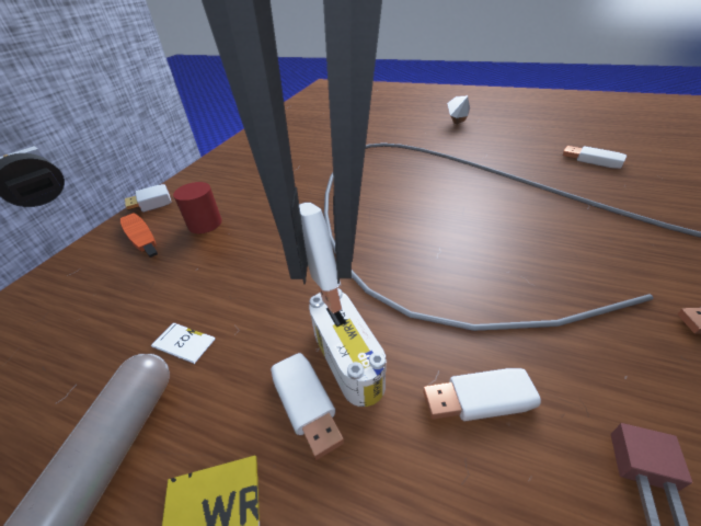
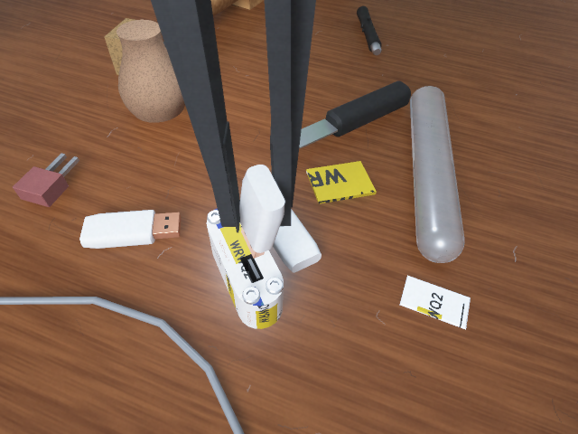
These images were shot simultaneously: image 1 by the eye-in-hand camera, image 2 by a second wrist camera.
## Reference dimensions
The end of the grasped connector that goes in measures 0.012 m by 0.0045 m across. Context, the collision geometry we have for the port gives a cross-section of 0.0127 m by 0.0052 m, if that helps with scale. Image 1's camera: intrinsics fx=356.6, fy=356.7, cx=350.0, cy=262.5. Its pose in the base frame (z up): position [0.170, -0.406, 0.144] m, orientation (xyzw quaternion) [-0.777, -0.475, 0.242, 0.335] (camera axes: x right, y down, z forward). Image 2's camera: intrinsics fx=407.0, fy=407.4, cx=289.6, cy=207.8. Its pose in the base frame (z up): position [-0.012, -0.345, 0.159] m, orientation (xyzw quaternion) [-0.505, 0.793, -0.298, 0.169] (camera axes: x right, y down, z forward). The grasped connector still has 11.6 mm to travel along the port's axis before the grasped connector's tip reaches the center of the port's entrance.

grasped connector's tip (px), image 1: [332, 305]
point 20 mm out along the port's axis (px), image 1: [331, 283]
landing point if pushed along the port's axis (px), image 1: [334, 322]
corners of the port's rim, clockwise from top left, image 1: [325, 308], [335, 304], [347, 323], [336, 327]
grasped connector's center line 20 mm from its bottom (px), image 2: [257, 221]
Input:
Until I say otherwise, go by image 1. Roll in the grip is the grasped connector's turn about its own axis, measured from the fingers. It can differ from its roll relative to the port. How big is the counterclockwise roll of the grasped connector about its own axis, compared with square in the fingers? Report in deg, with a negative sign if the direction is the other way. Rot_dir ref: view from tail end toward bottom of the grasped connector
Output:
25.9
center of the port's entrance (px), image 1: [336, 315]
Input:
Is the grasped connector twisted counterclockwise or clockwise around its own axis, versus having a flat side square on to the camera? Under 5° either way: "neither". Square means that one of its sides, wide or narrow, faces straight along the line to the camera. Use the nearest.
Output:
counterclockwise
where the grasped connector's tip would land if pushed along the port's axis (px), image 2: [253, 259]
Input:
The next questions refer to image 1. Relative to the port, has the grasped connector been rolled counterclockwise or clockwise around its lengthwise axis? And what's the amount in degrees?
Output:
2.0° counterclockwise
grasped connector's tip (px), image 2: [252, 242]
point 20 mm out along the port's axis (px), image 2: [249, 238]
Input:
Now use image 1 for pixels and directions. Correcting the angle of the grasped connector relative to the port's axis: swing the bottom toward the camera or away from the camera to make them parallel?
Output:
away
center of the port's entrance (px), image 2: [251, 268]
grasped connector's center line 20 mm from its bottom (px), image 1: [321, 263]
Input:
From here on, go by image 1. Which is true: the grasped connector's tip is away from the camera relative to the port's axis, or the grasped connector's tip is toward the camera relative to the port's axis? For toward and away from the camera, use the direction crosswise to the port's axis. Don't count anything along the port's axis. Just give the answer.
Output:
toward
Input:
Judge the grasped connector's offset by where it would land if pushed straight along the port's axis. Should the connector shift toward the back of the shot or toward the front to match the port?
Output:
Toward the back
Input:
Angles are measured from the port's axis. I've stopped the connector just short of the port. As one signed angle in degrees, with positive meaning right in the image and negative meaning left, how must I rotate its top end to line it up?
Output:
5.9°
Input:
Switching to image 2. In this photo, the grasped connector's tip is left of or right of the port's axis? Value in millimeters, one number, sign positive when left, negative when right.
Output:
-1
